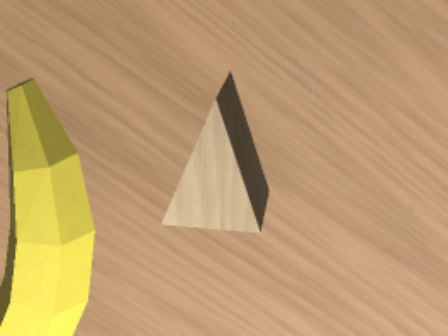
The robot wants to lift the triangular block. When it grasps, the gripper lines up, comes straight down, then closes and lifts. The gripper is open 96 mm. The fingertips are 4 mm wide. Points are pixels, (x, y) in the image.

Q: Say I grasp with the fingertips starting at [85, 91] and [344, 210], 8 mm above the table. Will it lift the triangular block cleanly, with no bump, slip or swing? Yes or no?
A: Yes
